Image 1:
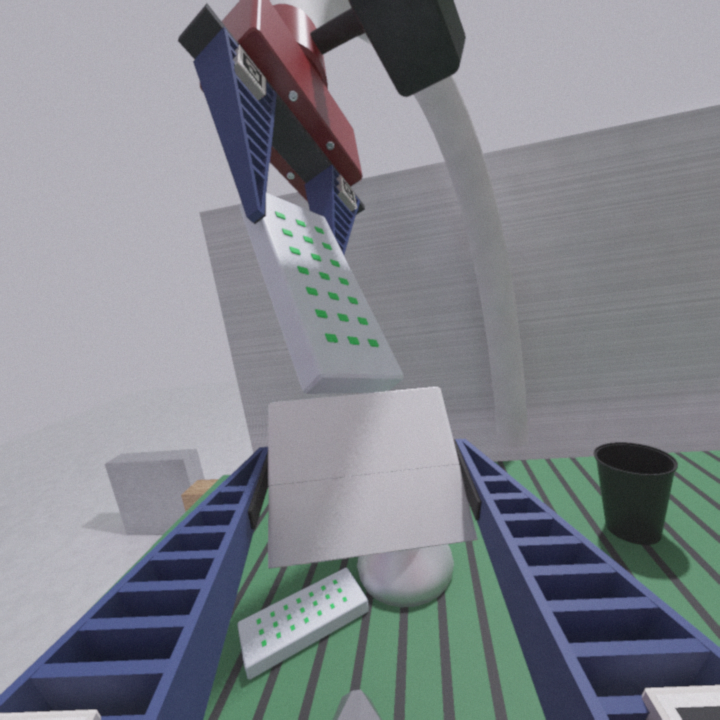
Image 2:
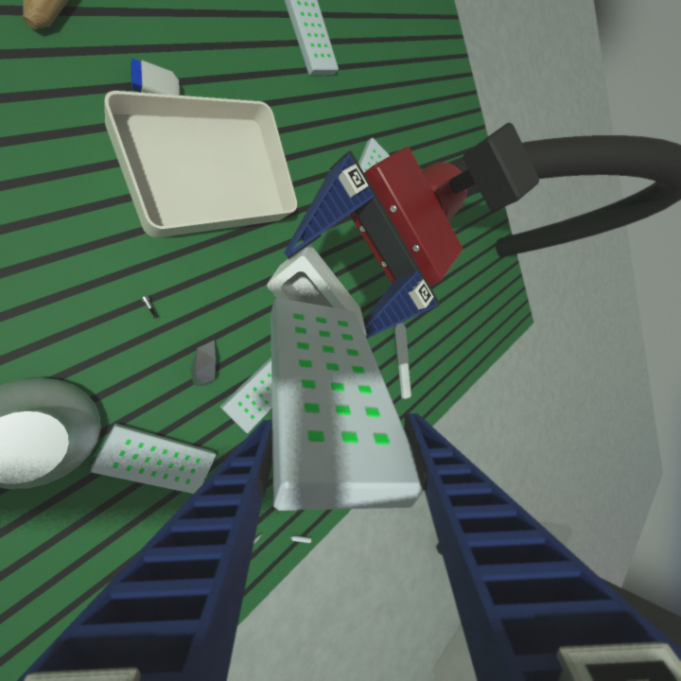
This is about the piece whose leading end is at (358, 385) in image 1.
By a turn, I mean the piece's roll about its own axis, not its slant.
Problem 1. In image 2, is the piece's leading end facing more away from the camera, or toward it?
away
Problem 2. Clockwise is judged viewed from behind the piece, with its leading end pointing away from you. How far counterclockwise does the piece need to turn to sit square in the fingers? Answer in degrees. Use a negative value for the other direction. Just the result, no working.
19
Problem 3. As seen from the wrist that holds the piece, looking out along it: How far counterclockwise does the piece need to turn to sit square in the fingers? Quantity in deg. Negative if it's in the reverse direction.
19
